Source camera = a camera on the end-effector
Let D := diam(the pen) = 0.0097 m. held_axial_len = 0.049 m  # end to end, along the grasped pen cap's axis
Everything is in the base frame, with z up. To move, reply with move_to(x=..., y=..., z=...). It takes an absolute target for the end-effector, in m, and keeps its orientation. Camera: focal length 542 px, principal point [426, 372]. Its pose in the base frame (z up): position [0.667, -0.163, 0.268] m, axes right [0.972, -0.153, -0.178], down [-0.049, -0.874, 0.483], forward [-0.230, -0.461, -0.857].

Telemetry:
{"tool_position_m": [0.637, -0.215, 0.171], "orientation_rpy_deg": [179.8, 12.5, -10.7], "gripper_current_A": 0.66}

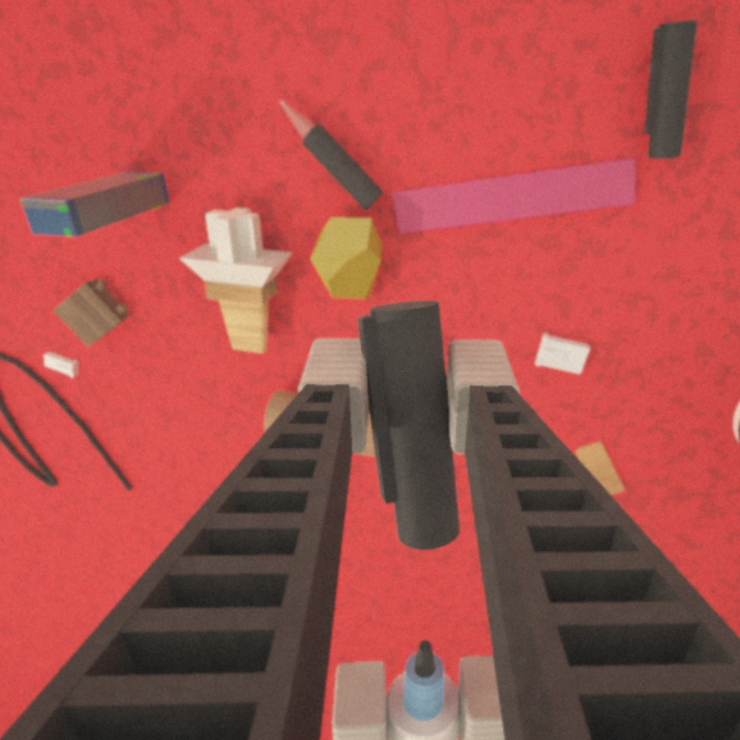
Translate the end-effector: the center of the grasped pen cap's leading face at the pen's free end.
move_to(x=0.634, y=-0.239, z=0.180)
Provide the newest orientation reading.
[179.8, 12.5, -10.7]
